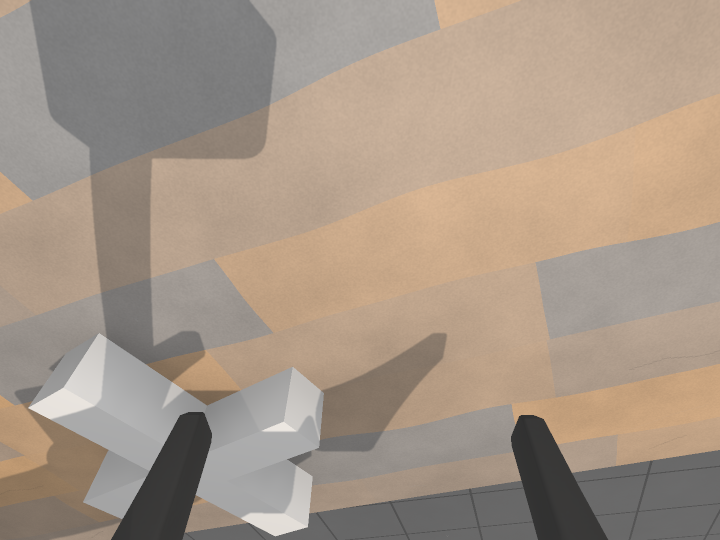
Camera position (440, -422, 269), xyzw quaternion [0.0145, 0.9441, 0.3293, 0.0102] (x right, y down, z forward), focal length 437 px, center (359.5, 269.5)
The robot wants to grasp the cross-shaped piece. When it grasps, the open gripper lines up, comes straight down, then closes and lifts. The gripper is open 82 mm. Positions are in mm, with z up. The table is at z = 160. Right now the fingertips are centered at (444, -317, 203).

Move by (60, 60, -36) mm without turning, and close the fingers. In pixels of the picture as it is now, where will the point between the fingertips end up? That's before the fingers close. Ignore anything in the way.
(223, 429)

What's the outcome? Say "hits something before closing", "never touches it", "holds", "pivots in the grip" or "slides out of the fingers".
holds

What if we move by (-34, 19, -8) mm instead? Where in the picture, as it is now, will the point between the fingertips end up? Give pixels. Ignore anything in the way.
(475, 434)

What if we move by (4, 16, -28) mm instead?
(352, 379)

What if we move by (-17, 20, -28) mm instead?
(414, 384)
